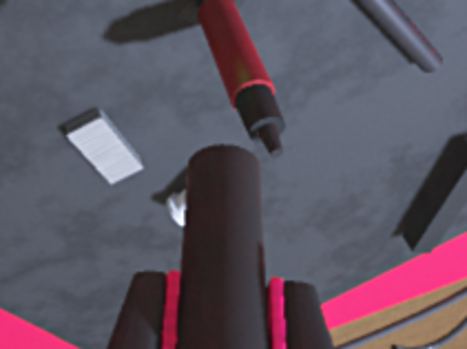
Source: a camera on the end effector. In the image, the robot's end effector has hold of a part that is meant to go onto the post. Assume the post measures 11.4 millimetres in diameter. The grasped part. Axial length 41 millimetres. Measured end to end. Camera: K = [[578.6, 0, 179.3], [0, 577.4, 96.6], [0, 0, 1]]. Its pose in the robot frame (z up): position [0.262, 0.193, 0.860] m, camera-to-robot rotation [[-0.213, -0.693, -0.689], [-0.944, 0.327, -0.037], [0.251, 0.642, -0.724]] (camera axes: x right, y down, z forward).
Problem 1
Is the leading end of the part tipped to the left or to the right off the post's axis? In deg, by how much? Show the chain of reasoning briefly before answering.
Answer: Leading end at [223, 167]
30 mm back along its center line: [222, 307]
If it were straight, that would be at [270, 306]
The difference has a component of 44.5 px to the left
At about 5.97 px/mm, that's 44.5 / 5.97 = 7.5 mm
Its back end leans asin(7.5 / 30) = 14° that way, so its leading end points to the right
Final answer: Right, 14°
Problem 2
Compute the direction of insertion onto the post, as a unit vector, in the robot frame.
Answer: [0.06, -0.06, -1.00]
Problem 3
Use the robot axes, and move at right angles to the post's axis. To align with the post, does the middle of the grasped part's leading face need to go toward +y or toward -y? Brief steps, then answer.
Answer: Move to the right ≈ 12.4 mm, along [0.11, -0.99, 0.06]
Move away from the viewer ≈ 28.3 mm, along [-0.99, -0.11, -0.05]
y: 12.4 × -0.99 + 28.3 × -0.11 = -15.4 mm
Final answer: -y
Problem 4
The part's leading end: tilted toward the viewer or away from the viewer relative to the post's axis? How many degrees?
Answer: Away, 7°
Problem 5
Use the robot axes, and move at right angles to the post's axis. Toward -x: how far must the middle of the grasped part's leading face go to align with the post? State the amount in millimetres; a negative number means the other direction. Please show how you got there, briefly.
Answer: Move to the right ≈ 12.4 mm, along [0.11, -0.99, 0.06]
Move away from the viewer ≈ 28.3 mm, along [-0.99, -0.11, -0.05]
x: 12.4 × 0.11 + 28.3 × -0.99 = -26.7 mm
Final answer: 26.7
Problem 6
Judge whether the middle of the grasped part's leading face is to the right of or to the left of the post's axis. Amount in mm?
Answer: Left, 12.4 mm
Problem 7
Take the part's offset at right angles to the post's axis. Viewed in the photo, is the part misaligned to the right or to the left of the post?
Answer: Left
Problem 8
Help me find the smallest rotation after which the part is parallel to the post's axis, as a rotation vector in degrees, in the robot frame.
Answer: [15, -5, 1]
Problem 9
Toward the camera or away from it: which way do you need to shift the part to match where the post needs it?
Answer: Away
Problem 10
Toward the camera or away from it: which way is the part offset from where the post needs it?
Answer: Toward
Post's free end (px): [277, 153]
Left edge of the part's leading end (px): [189, 172]
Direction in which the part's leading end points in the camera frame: [0.06, -0.69, 0.72]
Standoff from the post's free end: 18.2 mm
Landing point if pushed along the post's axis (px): [202, 103]
